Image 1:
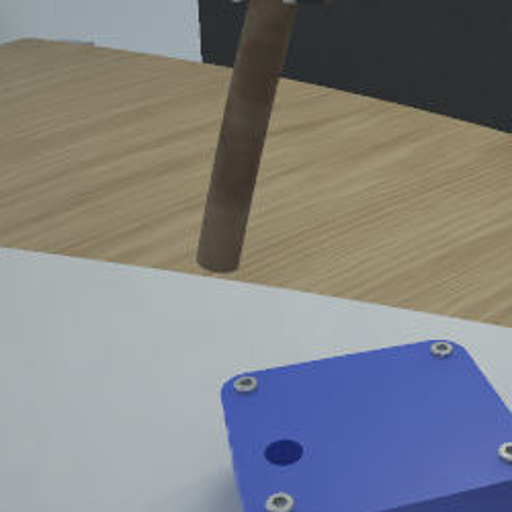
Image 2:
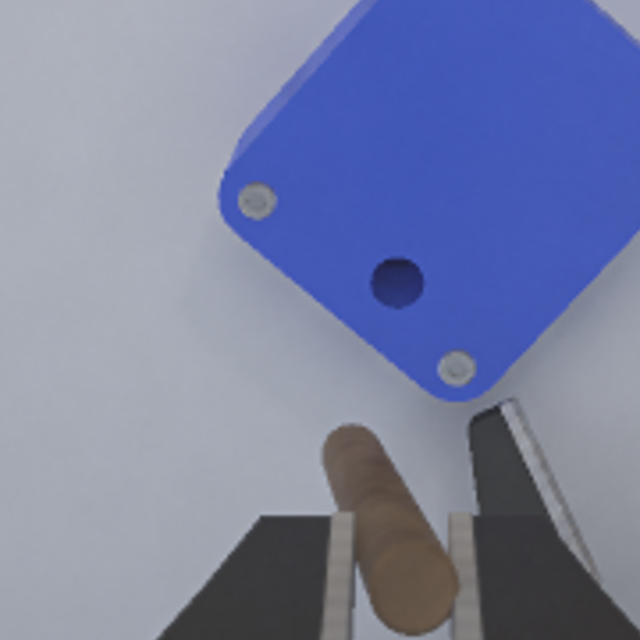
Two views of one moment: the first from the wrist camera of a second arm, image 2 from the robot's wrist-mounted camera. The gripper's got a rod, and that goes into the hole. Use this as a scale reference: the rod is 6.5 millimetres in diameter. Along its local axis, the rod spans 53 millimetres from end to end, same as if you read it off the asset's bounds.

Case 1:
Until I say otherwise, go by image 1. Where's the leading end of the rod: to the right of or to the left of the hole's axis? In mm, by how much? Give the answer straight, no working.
7 mm left
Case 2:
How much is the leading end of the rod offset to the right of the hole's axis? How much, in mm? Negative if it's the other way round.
-7
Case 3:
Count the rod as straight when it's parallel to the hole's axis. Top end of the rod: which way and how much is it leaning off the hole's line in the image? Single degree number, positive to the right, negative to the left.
15.9°
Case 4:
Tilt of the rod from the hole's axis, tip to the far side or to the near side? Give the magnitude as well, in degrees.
6.9° to the near side
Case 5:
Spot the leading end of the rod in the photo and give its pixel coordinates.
[216, 266]
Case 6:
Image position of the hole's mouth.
[283, 452]
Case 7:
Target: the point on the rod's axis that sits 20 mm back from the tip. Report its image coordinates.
[242, 134]
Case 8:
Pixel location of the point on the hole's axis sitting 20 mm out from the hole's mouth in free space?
[273, 360]
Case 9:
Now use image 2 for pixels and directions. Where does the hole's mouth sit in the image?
[397, 283]
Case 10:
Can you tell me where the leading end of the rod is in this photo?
[351, 454]
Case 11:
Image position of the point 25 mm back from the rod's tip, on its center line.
[375, 505]
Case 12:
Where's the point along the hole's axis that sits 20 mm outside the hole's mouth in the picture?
[396, 341]
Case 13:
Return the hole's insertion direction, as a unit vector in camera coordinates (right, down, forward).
[0.00, -0.18, 0.98]
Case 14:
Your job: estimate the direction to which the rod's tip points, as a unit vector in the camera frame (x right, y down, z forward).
[-0.12, 0.09, 0.99]
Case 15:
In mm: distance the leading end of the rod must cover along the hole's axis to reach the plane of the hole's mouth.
38 mm
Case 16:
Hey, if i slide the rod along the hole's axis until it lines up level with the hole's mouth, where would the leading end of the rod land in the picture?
[361, 321]
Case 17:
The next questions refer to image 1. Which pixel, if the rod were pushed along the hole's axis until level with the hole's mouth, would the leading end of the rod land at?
[244, 460]
